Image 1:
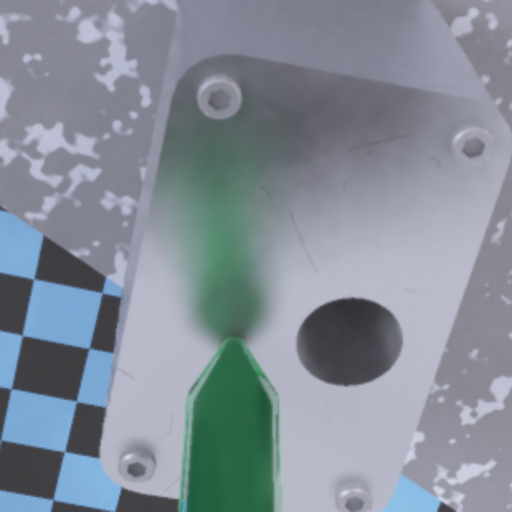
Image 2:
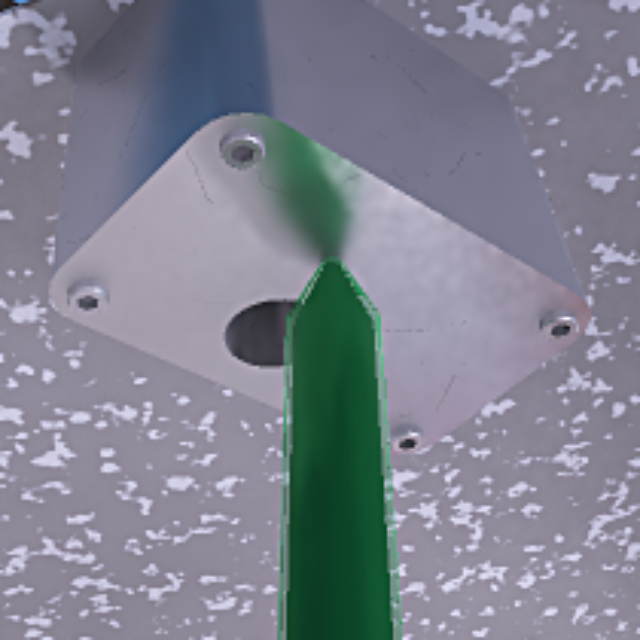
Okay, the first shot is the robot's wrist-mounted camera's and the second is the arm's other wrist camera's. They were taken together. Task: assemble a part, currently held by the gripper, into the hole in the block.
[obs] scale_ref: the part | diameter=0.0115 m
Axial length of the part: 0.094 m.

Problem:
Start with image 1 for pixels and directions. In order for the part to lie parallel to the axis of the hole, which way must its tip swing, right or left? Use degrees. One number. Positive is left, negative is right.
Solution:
3
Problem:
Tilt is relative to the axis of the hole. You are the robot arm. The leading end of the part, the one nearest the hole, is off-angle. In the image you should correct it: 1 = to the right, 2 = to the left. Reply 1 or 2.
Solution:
2
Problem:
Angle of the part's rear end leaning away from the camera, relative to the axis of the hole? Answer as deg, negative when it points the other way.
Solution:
7
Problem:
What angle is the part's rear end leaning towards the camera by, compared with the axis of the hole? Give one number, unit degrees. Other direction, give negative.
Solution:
-7
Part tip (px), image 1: x=234, y=344
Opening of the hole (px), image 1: x=349, y=342
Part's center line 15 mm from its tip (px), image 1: x=232, y=432
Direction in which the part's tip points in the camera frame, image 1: [0.03, -0.52, 0.85]
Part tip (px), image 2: x=332, y=264
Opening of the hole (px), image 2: x=276, y=334
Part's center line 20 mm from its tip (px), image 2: x=334, y=387
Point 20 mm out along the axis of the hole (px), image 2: x=288, y=468
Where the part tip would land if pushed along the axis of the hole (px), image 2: x=332, y=262
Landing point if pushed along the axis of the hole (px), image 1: x=234, y=343
